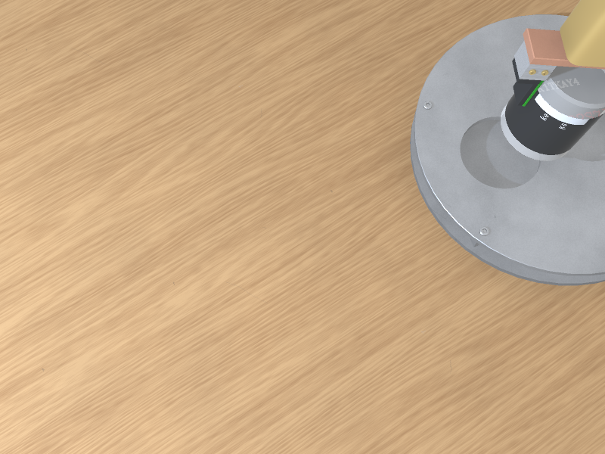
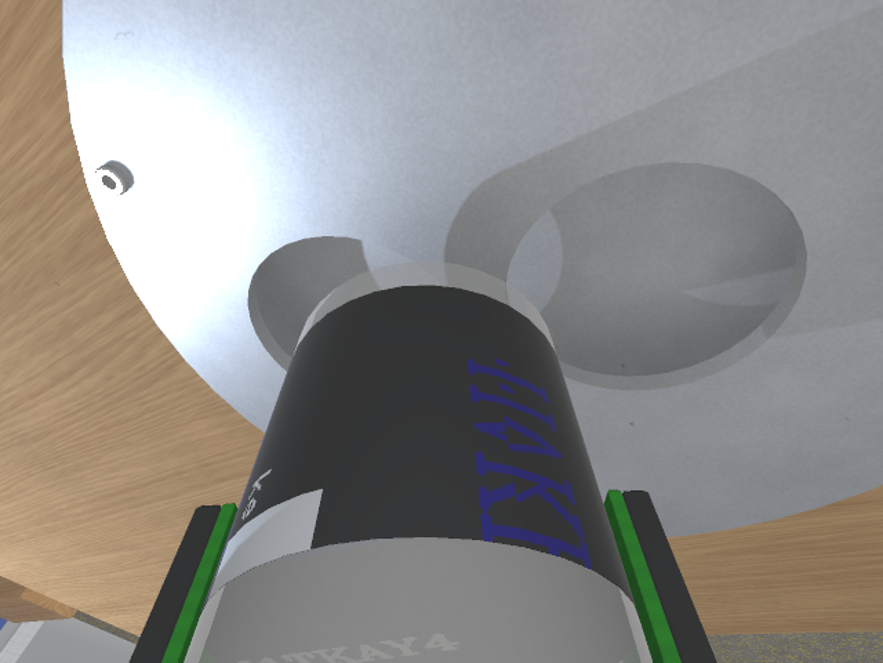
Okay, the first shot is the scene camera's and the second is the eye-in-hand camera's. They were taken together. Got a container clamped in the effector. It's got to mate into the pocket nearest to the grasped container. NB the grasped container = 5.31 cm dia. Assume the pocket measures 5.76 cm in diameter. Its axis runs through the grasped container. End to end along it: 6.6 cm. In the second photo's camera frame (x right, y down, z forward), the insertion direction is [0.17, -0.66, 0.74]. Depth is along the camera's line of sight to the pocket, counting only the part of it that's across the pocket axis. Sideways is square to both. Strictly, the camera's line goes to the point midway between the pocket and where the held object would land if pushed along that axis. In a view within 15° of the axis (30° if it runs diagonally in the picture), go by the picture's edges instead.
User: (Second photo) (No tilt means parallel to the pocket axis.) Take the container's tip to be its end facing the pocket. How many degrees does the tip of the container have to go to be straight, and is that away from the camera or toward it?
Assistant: 7°, toward the camera
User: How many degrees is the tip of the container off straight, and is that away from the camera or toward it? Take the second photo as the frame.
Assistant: 7°, away from the camera
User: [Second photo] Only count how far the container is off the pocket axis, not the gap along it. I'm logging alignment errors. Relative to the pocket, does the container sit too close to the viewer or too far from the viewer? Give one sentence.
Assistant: It sits too close to the viewer.
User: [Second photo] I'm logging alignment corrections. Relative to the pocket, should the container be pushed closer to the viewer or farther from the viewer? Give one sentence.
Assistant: It should be pushed farther from the viewer.
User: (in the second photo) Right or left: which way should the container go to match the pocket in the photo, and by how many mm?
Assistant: Left, 17.4 mm
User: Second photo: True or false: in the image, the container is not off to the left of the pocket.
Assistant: True
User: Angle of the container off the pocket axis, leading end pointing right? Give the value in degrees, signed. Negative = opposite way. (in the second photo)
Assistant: -9
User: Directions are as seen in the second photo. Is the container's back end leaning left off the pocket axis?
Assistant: No
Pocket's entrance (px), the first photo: x=500, y=151
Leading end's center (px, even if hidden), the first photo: x=535, y=129
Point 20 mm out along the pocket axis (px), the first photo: x=507, y=138
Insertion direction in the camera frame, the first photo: [0.01, 0.37, 0.93]
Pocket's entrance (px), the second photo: x=357, y=335
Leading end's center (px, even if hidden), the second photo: x=426, y=366
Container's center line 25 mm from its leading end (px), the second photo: x=425, y=464
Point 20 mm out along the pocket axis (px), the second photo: x=331, y=395
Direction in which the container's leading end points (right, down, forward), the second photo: [-0.01, -0.61, 0.79]
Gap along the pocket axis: 16.1 mm
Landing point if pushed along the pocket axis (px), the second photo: x=439, y=318
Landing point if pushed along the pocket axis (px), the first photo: x=529, y=140
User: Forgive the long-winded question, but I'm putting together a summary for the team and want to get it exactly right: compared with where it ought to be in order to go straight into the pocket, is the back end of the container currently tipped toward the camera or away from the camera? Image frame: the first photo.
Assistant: Away
